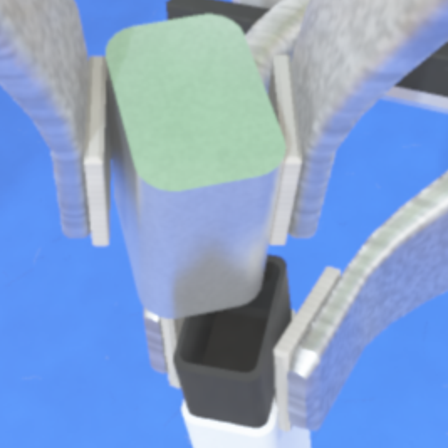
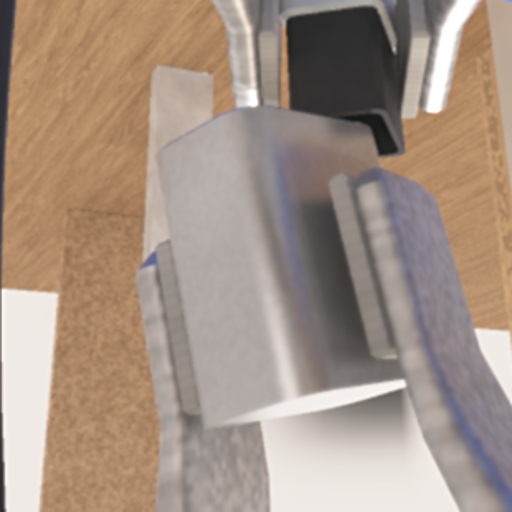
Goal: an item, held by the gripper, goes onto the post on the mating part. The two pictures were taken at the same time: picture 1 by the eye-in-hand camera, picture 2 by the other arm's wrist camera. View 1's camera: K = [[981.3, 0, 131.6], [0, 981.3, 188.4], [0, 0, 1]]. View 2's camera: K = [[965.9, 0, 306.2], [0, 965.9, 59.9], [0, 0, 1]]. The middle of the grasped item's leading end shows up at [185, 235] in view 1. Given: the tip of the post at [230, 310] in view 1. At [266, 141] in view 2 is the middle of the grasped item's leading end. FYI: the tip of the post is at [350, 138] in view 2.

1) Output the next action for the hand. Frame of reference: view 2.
Tilt the item's rear end 10° left, pivoting on its leading end. Roll it 29° clockwise, as seen from its rear end. Shift the item 9.6 mm right and 7.1 mm away from the camera. Then push it straight on.
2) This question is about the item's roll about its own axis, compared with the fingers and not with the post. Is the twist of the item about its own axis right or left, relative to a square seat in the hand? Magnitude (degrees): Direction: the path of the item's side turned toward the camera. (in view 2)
Left, 13°
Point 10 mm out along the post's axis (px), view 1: [222, 265]
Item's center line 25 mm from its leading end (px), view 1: [191, 114]
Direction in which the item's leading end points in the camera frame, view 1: [0.02, 0.57, 0.82]
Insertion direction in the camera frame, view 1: [0.18, 0.63, 0.76]
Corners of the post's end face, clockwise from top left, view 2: [286, 119], [384, 107], [406, 155], [321, 164]
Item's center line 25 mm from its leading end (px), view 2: [319, 371]
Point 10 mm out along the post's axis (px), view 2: [356, 221]
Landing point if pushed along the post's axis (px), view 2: [266, 123]
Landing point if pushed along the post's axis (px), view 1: [187, 245]
